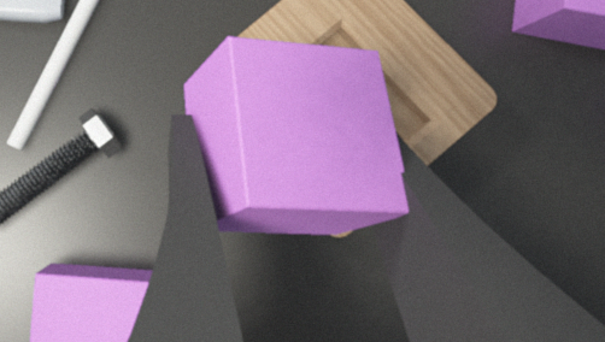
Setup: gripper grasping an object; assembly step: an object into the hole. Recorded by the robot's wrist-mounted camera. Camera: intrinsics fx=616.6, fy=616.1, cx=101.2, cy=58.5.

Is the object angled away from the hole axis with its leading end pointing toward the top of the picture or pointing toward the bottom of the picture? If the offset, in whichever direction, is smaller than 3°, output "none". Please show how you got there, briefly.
Leading end at [257, 158]
20 mm back along its center line: [297, 134]
If it were straight, that would be at [272, 153]
The difference has a component of 19.0 px toward the top of the picture
At about 4.5 px/mm, that's 19.0 / 4.5 = 4.2 mm
Its back end leans asin(4.2 / 20) = 12° that way, so its leading end points toward the bottom of the picture
=> down

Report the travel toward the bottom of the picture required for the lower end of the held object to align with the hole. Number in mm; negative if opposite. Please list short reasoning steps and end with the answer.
Leading end at [257, 158], hole at [340, 111]
Gap along the axis ≈ 48.7 mm
Pushed straight in, it lands at [233, 166]
Its miss has a component of 54.3 px toward the bottom of the picture
Scale that way ≈ 3.03 px/mm
Offset = 54.3 / 3.03 = 17.9 mm
=> -17.9

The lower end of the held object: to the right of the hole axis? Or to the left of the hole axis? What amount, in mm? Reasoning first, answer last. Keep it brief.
Leading end at [257, 158], hole at [340, 111]
Gap along the axis ≈ 48.7 mm
Pushed straight in, it lands at [233, 166]
Its miss has a component of 110.1 px left
Scale that way ≈ 3.08 px/mm
Offset = 110.1 / 3.08 = 35.7 mm
=> left, 35.7 mm

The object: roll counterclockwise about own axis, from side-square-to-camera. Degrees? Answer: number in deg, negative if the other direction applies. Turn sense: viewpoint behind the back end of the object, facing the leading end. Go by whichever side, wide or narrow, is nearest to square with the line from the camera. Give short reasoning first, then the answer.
Across its leading end, its midline runs from [249, 91] to [266, 231]
Square to the camera, that would run from [218, 97] to [298, 222]
So it's rolled about 30° clockwise
=> -30

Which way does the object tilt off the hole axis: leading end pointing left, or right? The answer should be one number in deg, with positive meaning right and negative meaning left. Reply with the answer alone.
-17

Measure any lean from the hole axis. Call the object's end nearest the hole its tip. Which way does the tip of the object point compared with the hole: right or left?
Left
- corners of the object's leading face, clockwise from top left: [185, 86], [311, 96], [333, 233], [195, 229]
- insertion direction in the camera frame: [0.08, 0.21, 0.97]
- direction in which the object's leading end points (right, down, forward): [-0.22, 0.41, 0.89]
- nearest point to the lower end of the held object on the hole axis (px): [396, 86]
